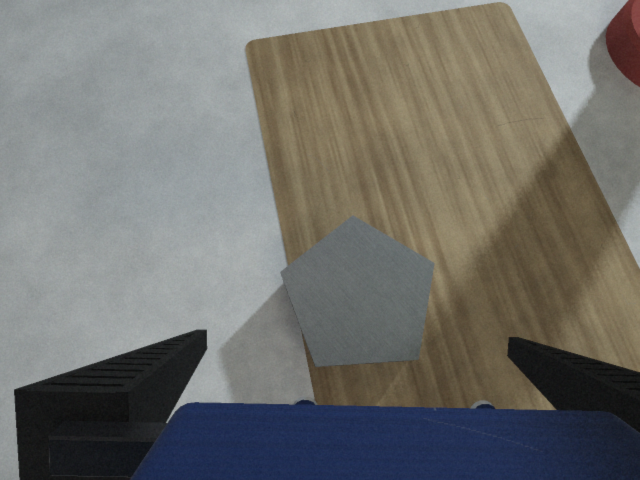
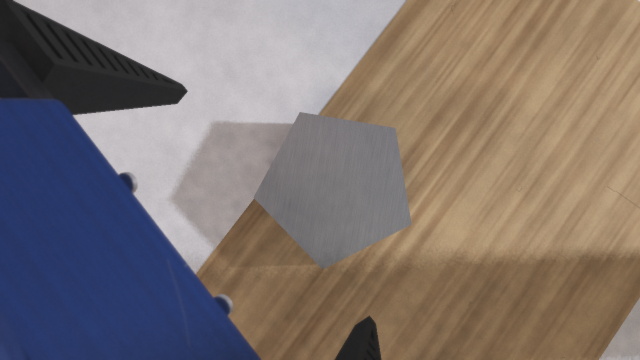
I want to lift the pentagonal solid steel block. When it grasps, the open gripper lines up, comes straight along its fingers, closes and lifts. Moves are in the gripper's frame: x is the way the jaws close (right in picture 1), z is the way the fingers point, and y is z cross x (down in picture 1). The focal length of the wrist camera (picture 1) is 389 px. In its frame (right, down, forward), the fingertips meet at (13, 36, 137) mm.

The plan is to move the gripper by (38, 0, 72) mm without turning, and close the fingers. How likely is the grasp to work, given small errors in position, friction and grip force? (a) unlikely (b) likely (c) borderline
a
